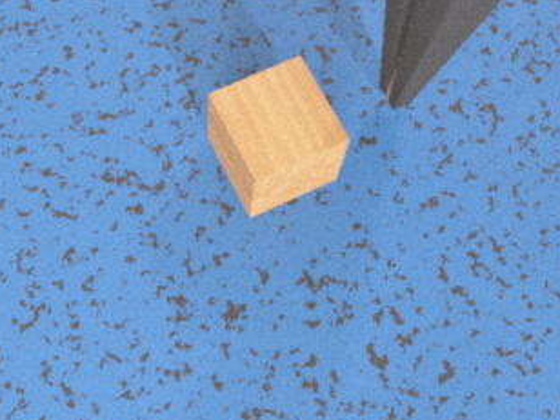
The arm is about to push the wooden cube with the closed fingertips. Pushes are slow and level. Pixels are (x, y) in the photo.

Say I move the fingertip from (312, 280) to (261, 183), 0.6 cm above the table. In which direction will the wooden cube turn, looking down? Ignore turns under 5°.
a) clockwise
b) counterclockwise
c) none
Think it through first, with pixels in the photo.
In the photo, it goes mostly up.
The center of mass is at (274, 138). Projected to the push's height, it's at (272, 149).
The push's line passes left of the center of mass.
Pushing up, left of the center of mass, turns it clockwise.
Answer: a
